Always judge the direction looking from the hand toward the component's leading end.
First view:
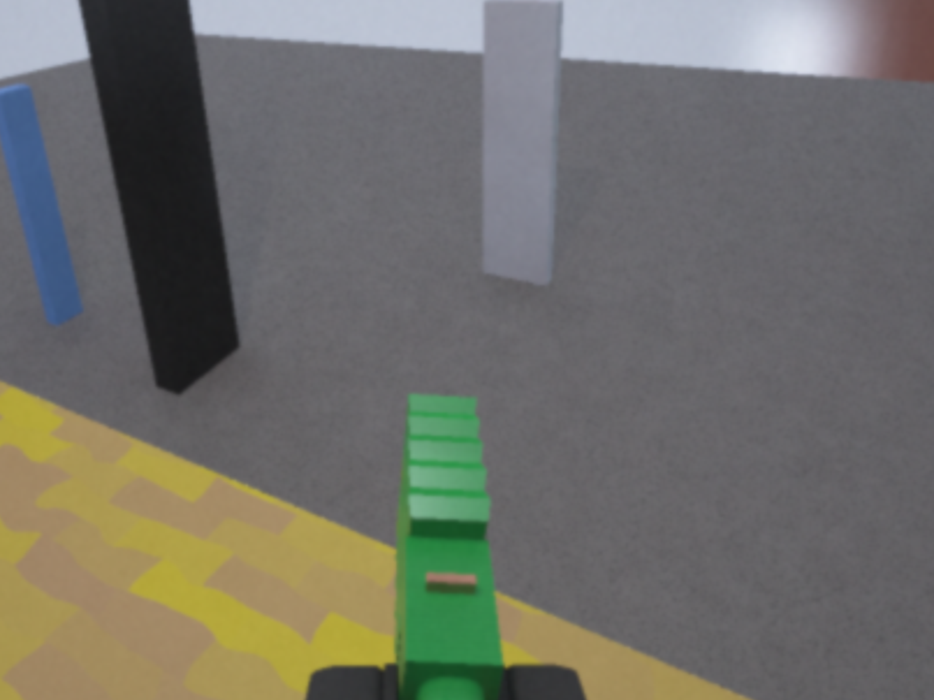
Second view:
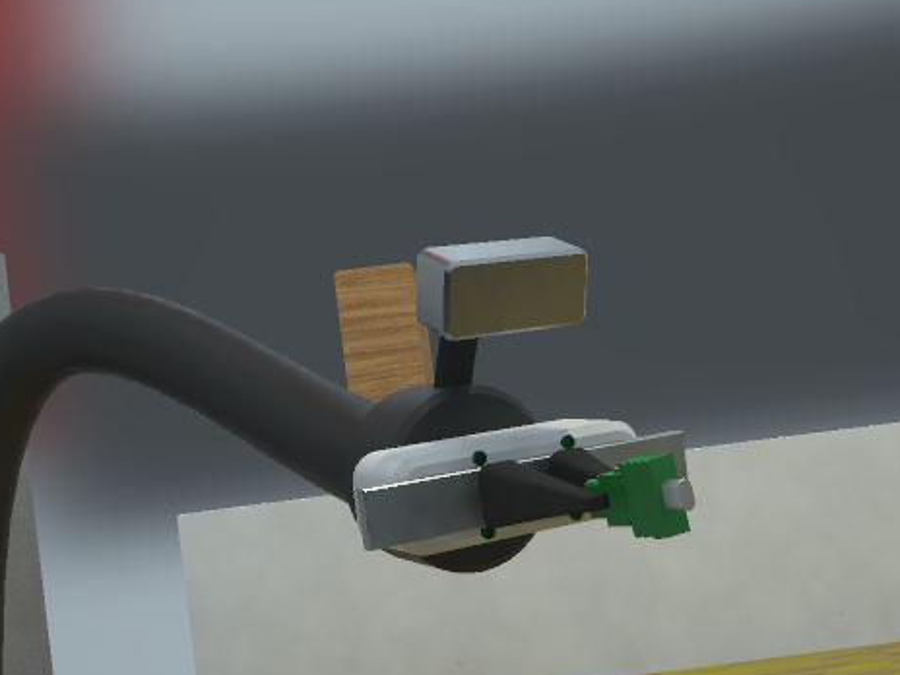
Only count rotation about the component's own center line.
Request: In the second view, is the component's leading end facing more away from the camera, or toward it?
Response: Toward
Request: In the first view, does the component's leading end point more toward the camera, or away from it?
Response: Away
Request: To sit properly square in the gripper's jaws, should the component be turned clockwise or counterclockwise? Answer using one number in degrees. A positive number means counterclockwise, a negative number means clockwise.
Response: 4
